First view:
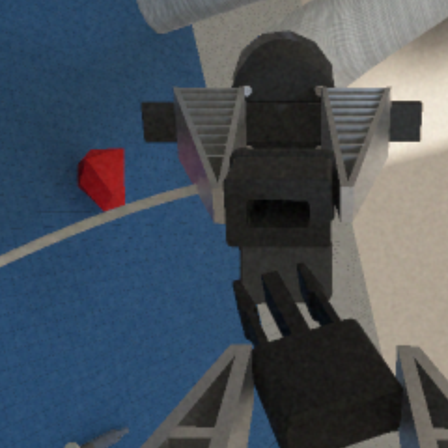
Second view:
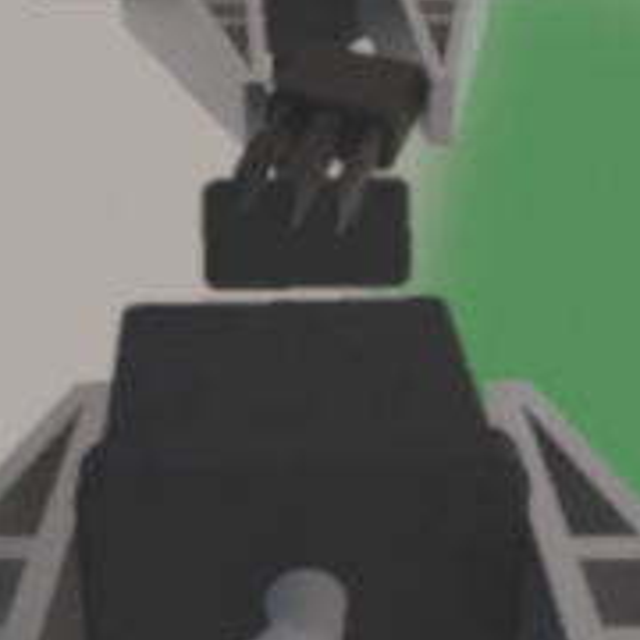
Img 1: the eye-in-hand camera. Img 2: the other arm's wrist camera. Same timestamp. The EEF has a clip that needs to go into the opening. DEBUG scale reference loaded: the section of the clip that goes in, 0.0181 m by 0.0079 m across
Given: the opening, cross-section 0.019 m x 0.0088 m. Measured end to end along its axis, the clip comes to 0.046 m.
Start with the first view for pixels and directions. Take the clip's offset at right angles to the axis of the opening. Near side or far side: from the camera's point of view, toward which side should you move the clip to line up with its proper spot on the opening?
Far side

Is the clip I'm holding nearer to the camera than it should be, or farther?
It's nearer than it should be.

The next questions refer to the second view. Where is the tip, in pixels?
(284, 205)

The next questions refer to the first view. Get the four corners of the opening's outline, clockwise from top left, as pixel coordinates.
(245, 199), (309, 200), (309, 228), (246, 227)

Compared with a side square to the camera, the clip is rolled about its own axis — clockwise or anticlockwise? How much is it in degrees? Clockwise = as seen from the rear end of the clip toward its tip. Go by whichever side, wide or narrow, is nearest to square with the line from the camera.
15.4° clockwise

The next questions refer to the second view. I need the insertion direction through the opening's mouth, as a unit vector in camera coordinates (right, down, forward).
[0.06, 0.43, -0.90]

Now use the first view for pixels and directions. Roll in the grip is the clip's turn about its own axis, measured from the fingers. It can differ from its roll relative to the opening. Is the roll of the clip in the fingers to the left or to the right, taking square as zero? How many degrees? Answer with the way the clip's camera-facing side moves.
6.1° left

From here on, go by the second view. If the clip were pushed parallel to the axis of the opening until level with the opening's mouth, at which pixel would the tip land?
(310, 428)

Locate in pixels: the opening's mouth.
(286, 394)

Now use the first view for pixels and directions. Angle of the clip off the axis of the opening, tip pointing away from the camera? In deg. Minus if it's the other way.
-2.9

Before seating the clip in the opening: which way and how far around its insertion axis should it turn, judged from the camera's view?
clockwise 7.3°

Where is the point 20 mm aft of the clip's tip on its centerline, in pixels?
(298, 338)

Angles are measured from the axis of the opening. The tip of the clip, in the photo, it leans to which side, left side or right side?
left

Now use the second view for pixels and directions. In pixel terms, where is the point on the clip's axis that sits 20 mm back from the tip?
(322, 144)

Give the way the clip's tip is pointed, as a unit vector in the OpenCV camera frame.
[-0.28, 0.51, -0.81]

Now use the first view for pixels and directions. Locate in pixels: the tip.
(270, 286)

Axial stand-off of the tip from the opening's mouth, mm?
59 mm

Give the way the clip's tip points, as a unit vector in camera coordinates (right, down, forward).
[-0.34, -0.49, 0.80]

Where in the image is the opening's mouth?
(278, 214)

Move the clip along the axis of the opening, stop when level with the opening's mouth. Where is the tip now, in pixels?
(285, 201)

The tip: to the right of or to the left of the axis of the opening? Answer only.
Right
